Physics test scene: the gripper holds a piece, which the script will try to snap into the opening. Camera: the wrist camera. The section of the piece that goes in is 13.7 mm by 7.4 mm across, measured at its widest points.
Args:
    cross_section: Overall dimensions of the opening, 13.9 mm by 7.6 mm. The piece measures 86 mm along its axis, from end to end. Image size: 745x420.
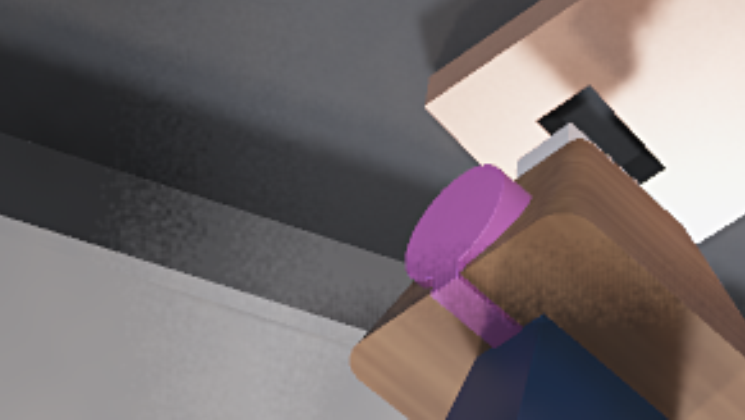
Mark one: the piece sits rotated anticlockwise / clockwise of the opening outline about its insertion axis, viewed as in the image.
anticlockwise
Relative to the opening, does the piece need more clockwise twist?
Yes.
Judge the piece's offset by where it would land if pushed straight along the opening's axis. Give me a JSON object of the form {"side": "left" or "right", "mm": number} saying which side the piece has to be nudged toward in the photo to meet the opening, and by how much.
{"side": "right", "mm": 2}
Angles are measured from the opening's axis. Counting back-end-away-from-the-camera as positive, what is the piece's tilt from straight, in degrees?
4 degrees
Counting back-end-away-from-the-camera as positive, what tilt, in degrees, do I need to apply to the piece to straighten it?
-4 degrees
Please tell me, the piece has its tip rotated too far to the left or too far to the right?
Too far to the right.
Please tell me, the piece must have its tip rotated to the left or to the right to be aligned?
To the left.
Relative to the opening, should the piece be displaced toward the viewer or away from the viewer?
Away from the viewer
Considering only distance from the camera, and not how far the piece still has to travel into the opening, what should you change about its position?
Move it farther from the camera
